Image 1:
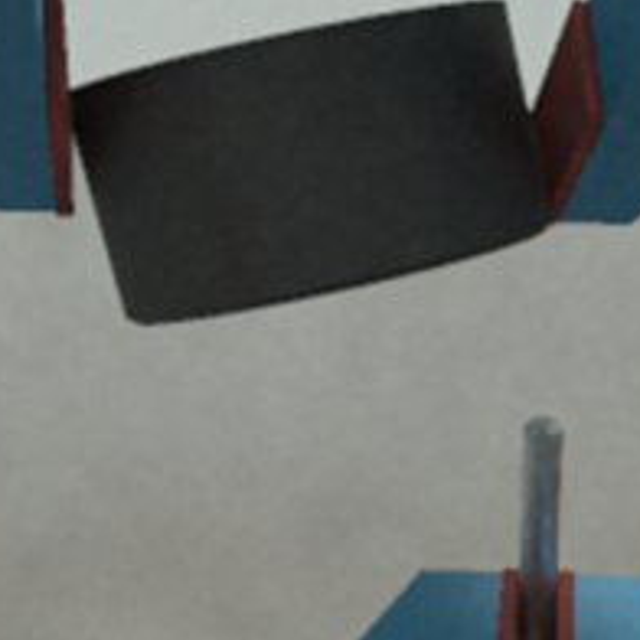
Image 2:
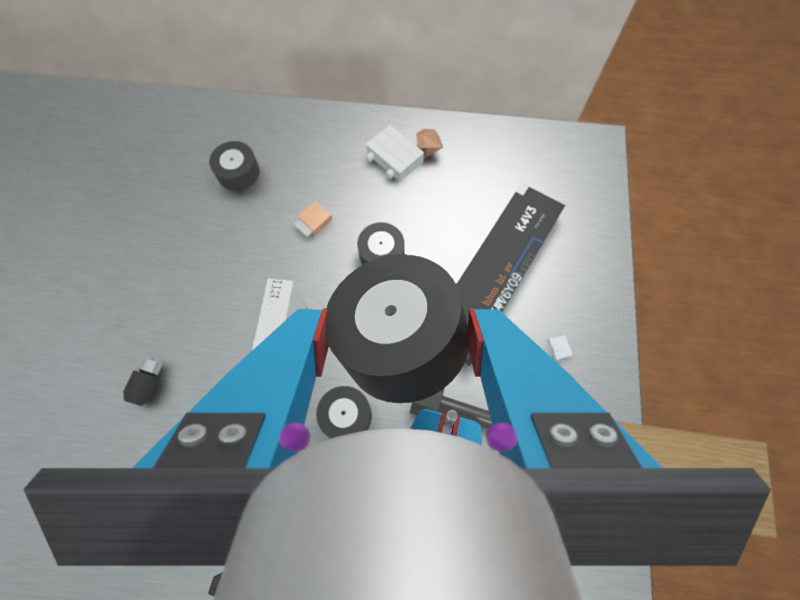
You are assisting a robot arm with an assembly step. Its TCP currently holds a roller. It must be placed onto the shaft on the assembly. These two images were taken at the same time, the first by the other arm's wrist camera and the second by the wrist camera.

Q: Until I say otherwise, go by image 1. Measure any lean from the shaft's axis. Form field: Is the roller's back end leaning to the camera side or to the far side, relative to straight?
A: The back end leans 10.5° to the far side.
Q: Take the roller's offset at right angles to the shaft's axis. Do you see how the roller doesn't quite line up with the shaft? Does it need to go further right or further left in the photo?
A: It needs to go further right.
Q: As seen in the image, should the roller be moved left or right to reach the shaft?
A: Right
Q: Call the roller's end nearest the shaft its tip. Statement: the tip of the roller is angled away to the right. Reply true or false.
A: true
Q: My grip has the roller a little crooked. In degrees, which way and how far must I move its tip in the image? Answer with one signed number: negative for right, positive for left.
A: 13.6°
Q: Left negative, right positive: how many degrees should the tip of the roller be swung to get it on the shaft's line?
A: -13.6°
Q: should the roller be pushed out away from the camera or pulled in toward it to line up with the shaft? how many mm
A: pulled in toward the camera, 19.7 mm
